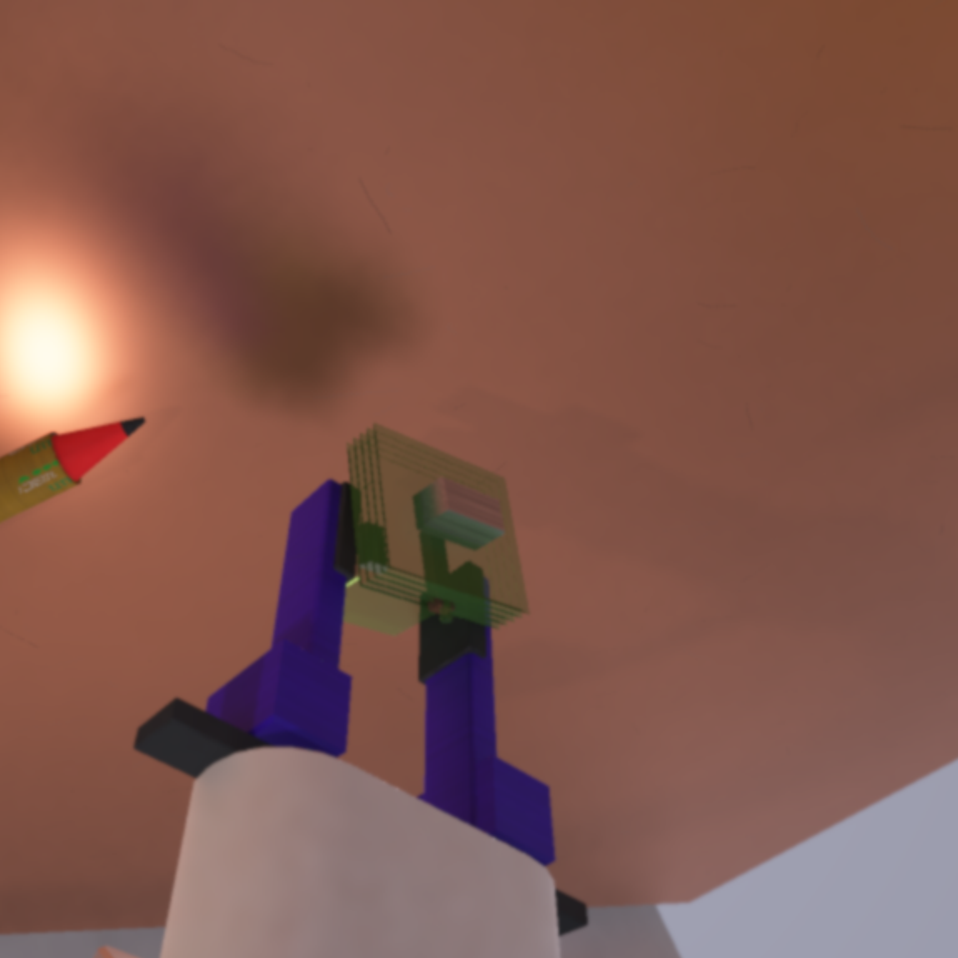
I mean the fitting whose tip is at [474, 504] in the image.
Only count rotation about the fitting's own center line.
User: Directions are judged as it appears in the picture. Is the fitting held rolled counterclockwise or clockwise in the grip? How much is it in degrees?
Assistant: 15° counterclockwise

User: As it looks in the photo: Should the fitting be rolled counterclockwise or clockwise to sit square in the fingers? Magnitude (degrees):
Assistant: 15° clockwise
